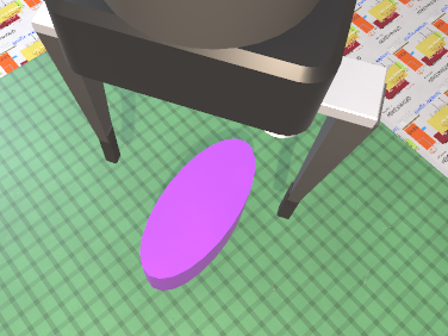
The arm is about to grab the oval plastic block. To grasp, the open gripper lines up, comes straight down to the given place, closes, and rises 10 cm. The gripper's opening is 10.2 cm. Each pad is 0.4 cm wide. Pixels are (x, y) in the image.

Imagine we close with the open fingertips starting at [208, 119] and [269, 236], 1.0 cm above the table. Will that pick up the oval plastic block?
No
